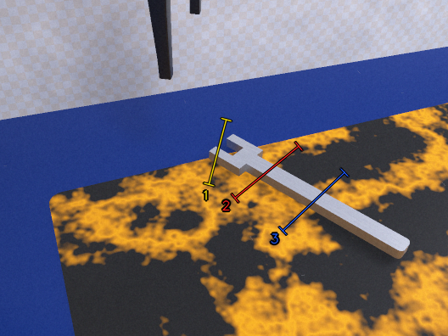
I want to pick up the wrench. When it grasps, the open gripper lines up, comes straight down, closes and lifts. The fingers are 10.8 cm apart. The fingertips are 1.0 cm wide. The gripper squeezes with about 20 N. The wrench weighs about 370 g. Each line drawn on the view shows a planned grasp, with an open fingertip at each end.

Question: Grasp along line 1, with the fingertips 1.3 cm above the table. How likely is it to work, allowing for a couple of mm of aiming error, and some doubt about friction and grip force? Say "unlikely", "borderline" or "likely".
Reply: unlikely
